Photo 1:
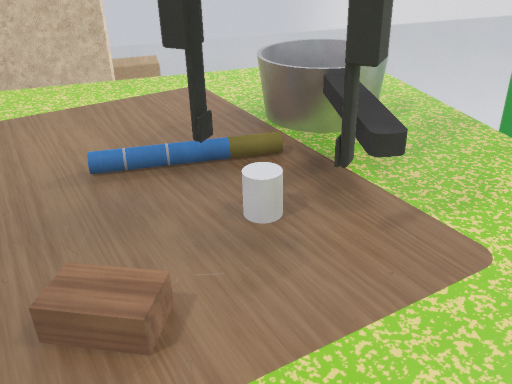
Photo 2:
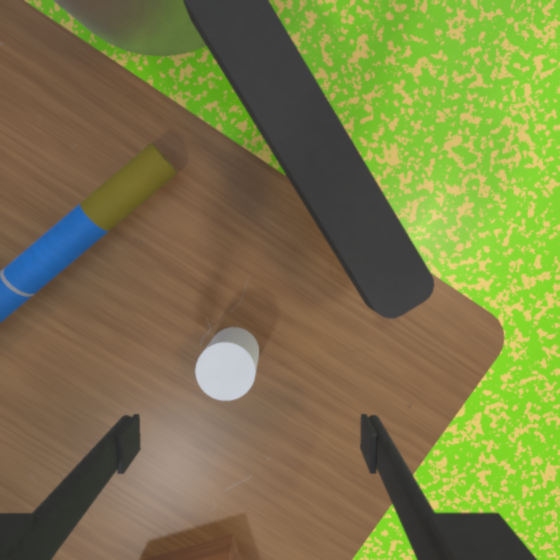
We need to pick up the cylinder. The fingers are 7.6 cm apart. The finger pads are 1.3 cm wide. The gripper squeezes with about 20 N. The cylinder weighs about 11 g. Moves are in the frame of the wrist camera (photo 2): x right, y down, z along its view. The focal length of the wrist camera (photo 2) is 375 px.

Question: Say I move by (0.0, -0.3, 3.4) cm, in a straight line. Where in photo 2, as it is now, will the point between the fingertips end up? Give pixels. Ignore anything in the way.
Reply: (256, 393)

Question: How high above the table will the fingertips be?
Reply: 1.5 cm

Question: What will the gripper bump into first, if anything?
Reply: Nothing

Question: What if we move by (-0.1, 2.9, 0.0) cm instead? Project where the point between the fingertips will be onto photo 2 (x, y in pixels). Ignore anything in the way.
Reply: (246, 515)

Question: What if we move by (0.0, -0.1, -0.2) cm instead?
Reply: (250, 430)
